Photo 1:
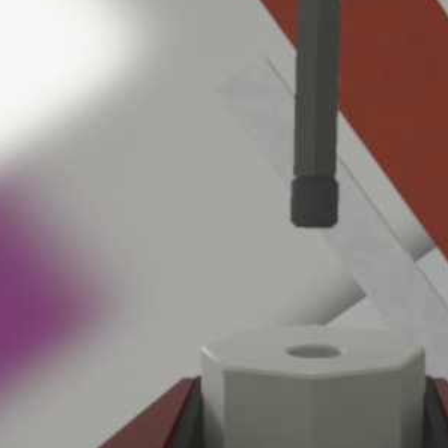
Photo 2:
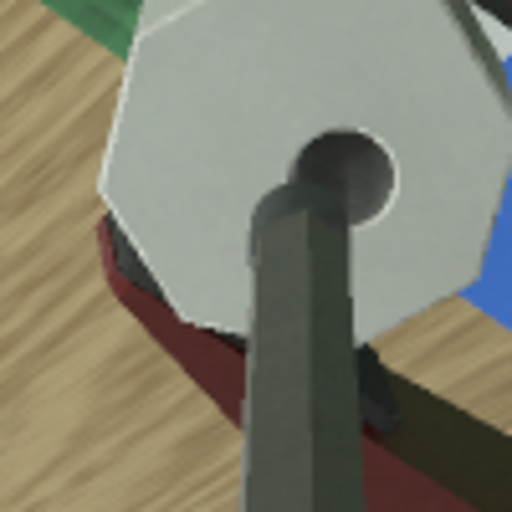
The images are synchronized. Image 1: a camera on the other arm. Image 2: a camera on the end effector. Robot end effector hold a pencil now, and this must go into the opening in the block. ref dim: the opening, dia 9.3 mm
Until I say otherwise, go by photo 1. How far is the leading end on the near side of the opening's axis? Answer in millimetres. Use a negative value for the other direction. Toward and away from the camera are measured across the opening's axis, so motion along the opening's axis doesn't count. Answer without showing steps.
-5
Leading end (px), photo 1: x=313, y=227
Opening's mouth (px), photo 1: x=315, y=350
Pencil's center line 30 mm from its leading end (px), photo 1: x=318, y=48
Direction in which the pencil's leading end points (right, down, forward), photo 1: [-0.02, 0.99, 0.10]
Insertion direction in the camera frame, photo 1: [0.00, 0.99, 0.12]
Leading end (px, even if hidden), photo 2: x=299, y=225
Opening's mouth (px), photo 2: x=343, y=180
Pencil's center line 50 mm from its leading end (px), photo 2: x=300, y=455
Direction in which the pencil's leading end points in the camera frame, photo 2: [0.00, -0.26, 0.97]
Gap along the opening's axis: 20 mm
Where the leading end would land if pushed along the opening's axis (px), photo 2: x=299, y=153
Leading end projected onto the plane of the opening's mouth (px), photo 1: x=314, y=344
